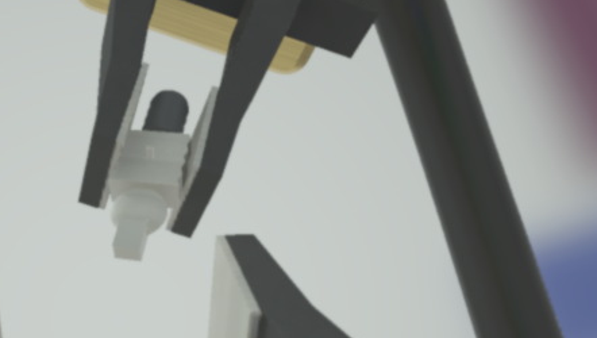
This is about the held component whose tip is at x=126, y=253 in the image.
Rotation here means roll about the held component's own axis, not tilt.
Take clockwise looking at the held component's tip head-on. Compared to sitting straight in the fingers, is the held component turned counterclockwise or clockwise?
counterclockwise
